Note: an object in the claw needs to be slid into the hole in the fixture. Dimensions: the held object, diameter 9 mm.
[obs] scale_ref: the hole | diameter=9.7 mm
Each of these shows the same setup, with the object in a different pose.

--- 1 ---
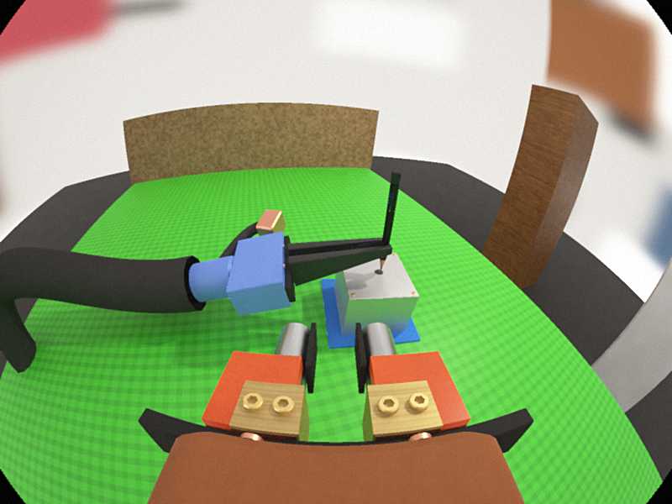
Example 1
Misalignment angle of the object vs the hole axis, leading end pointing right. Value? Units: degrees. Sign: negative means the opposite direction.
3

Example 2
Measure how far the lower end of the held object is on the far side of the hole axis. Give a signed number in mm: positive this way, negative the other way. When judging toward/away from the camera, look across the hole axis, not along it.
3.2
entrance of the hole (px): (378, 271)
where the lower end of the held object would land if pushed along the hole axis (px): (380, 270)
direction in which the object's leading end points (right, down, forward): [0.00, 0.73, 0.68]

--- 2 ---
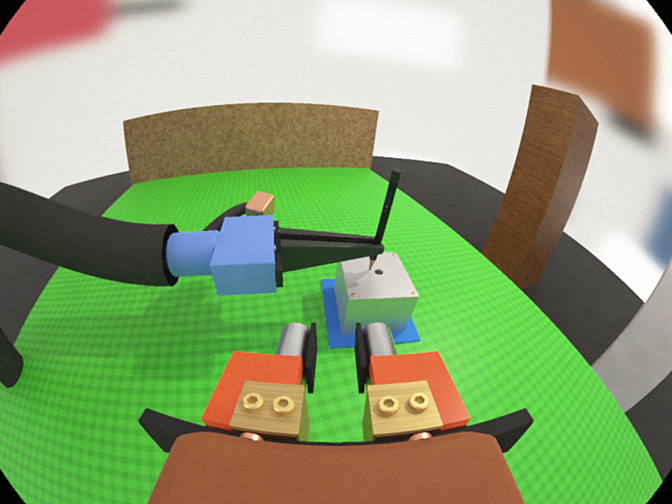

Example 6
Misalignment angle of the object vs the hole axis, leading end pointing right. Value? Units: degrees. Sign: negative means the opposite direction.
-3
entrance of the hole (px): (378, 271)
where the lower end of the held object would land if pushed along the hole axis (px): (369, 270)
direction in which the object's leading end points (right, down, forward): [-0.12, 0.75, 0.65]

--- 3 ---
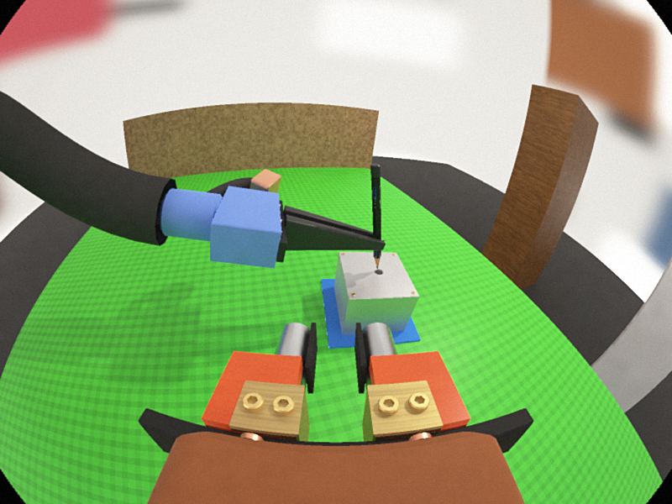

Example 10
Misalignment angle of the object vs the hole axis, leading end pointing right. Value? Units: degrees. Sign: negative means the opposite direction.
10

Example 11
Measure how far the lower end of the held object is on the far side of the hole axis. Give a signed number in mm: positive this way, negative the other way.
0.5
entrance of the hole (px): (378, 271)
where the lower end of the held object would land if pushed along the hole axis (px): (376, 270)
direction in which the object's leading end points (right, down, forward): [0.11, 0.79, 0.61]

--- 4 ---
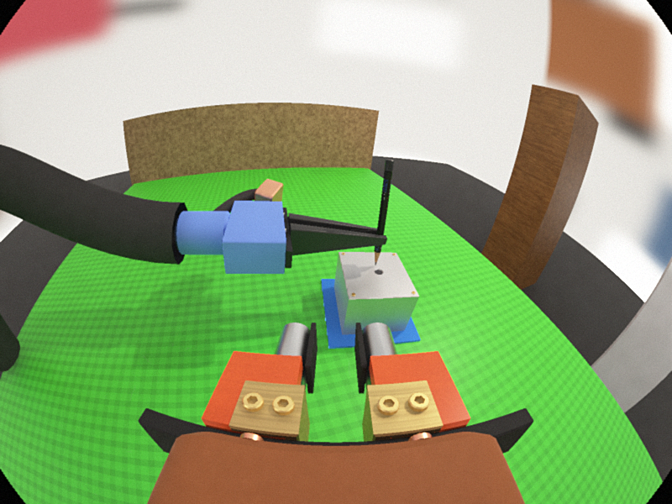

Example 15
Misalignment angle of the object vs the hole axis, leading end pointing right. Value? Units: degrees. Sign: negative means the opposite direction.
4

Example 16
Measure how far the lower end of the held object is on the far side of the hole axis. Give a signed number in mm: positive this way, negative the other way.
8.9
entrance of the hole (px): (378, 271)
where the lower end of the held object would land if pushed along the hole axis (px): (375, 266)
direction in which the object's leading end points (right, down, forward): [-0.05, 0.87, 0.49]

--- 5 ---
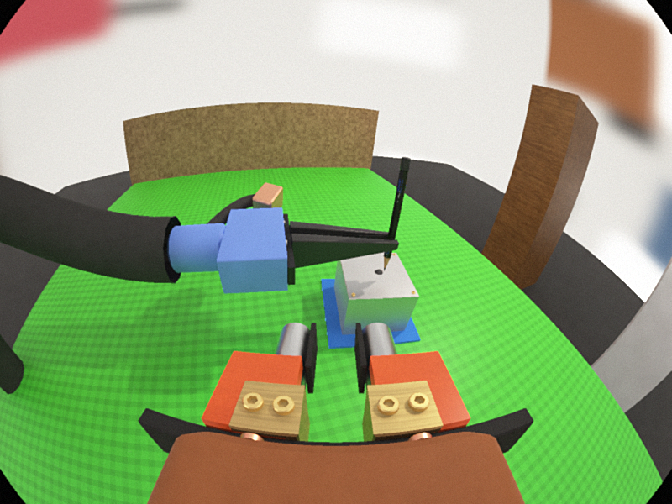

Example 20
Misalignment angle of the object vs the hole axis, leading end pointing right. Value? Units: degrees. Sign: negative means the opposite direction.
2

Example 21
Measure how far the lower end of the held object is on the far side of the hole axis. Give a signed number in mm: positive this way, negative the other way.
-10.8
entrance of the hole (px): (378, 271)
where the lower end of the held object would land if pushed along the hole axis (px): (382, 278)
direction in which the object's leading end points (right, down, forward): [-0.08, 0.85, 0.53]
